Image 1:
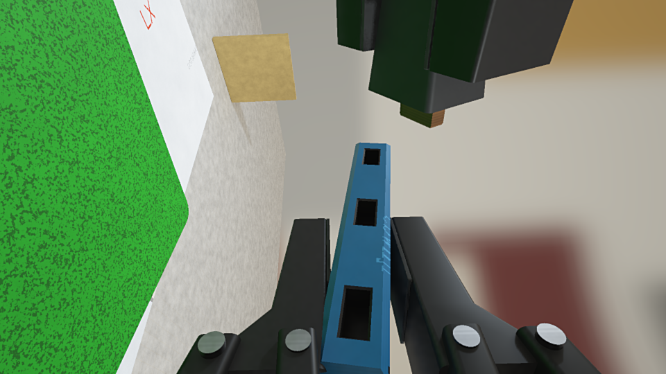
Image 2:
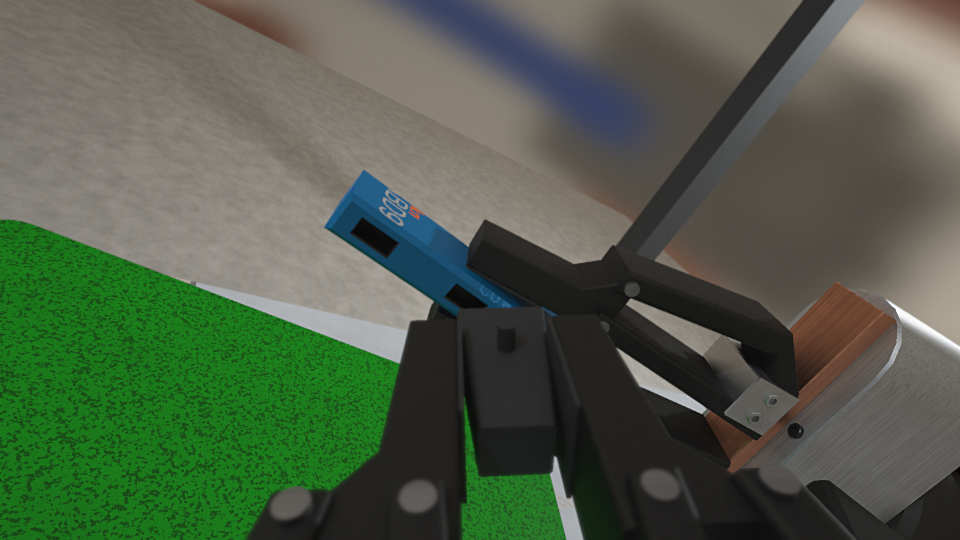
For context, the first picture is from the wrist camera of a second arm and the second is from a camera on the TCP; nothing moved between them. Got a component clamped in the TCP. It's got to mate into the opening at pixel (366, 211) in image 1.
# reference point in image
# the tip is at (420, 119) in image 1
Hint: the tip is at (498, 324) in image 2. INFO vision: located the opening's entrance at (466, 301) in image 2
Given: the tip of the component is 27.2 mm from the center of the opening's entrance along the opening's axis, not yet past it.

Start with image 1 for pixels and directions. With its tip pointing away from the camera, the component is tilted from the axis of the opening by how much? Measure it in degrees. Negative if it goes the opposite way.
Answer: 0
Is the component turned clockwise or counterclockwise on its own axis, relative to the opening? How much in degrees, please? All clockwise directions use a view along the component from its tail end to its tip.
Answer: counterclockwise, 40°
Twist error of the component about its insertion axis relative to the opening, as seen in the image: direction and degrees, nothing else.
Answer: counterclockwise 40°
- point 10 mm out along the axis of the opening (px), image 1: (367, 180)
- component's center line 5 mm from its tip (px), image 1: (422, 98)
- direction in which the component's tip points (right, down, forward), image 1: [0.02, 0.84, 0.54]
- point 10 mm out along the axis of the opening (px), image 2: (467, 319)
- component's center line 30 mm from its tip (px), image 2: (510, 411)
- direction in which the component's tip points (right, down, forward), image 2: [-0.05, -0.45, 0.89]
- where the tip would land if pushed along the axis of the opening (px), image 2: (490, 273)
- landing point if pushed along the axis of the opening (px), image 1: (409, 213)
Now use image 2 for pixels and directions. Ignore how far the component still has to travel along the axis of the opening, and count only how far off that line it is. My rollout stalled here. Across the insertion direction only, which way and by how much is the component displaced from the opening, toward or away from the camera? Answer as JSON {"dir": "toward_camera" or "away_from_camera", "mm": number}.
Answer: {"dir": "toward_camera", "mm": 8.6}
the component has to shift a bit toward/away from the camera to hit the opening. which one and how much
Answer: away, 8.6 mm
